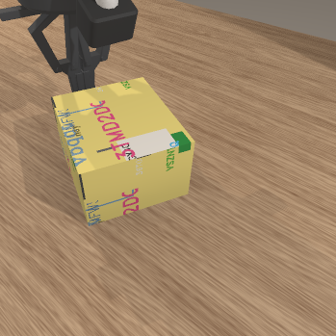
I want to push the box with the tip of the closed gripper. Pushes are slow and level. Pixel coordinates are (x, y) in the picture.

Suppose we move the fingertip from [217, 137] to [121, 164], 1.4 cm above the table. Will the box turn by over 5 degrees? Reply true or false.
true
